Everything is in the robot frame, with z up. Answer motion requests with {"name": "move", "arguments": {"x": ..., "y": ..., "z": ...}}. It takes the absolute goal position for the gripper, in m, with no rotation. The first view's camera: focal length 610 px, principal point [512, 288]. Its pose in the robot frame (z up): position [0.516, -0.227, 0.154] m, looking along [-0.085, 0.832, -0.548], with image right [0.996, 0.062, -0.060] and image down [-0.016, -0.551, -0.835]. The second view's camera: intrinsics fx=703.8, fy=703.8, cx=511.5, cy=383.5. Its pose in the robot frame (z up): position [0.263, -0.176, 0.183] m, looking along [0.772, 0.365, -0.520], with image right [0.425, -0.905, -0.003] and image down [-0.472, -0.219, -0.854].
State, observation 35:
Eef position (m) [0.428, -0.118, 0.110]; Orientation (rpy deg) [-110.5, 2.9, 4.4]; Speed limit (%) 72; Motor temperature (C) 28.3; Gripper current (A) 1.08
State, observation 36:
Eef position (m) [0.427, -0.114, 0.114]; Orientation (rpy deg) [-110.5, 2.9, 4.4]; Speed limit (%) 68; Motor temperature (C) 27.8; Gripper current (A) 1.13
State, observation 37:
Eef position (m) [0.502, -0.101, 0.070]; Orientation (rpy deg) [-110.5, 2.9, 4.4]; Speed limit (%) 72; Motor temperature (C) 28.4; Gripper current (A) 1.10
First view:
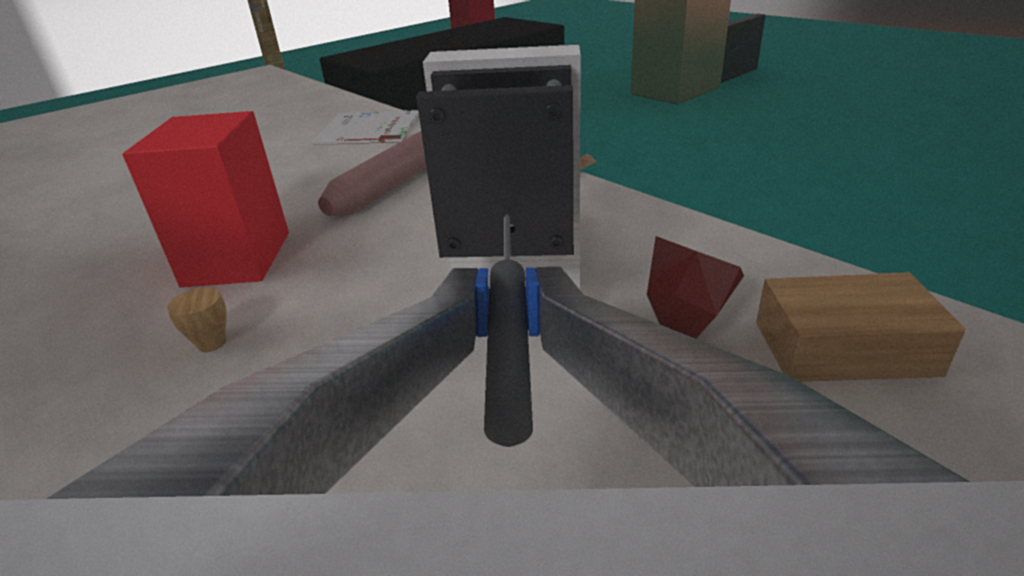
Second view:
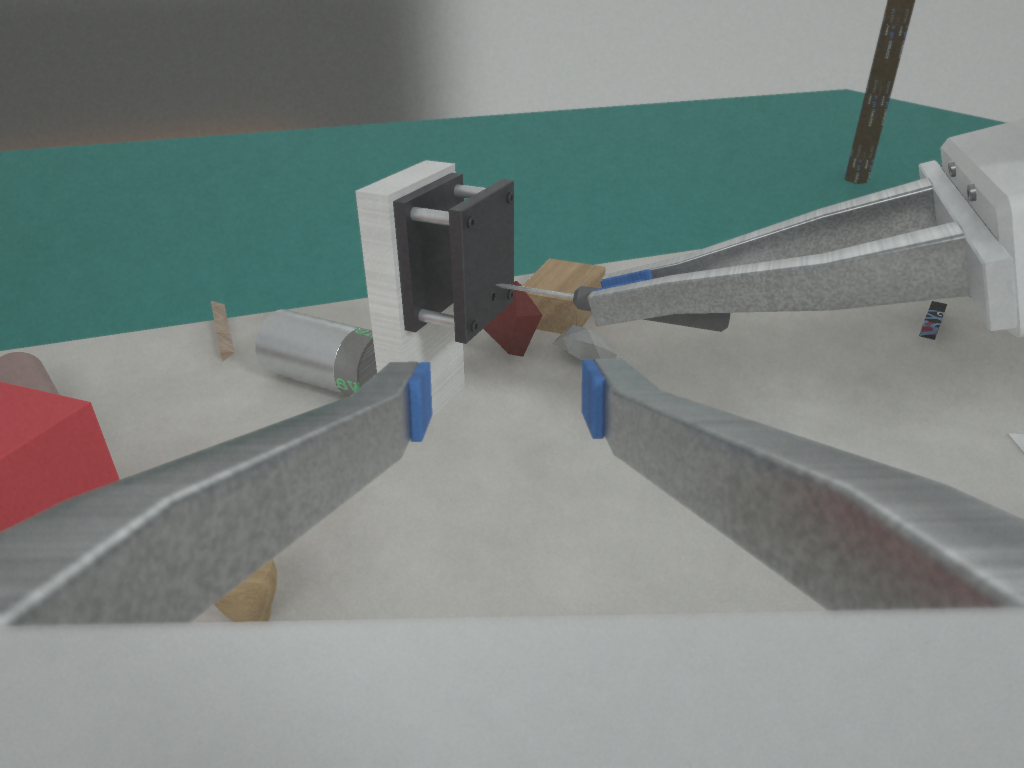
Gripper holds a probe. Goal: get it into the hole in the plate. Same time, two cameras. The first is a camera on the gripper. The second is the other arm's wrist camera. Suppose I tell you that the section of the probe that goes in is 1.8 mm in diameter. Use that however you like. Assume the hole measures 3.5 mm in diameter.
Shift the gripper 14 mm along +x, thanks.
{"name": "move", "arguments": {"x": 0.516, "y": -0.101, "z": 0.070}}
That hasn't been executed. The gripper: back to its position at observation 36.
{"name": "move", "arguments": {"x": 0.427, "y": -0.114, "z": 0.114}}
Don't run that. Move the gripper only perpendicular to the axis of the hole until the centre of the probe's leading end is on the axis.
{"name": "move", "arguments": {"x": 0.502, "y": -0.101, "z": 0.064}}
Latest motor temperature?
28.4 C
